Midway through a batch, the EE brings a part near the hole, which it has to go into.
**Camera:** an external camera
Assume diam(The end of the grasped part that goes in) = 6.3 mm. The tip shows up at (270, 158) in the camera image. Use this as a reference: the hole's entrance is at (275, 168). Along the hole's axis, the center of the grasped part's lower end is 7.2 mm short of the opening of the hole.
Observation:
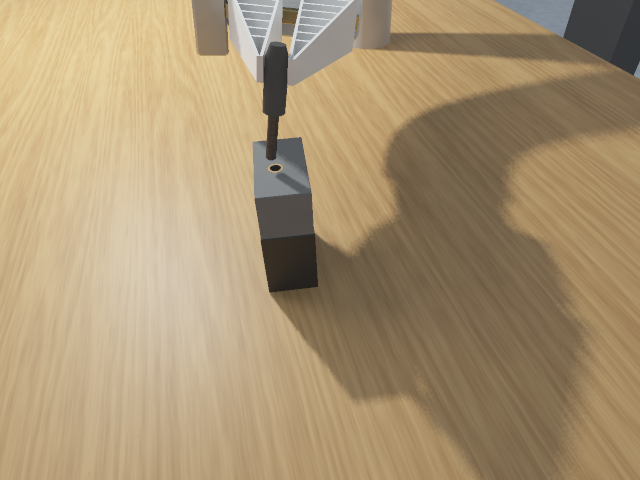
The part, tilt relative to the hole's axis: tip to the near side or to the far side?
near side
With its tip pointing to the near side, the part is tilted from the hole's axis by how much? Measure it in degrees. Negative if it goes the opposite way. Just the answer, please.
3
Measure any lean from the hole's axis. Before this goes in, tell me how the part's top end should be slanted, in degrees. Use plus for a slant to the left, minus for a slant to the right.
+10°
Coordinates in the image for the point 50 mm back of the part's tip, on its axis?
(276, 76)
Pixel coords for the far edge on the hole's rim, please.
(274, 165)
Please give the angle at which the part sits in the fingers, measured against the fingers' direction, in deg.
85°
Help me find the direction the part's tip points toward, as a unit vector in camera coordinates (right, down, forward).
[-0.12, 0.78, 0.61]
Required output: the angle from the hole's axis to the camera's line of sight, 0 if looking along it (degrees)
56°
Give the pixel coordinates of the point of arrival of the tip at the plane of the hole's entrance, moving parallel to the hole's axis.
(272, 168)
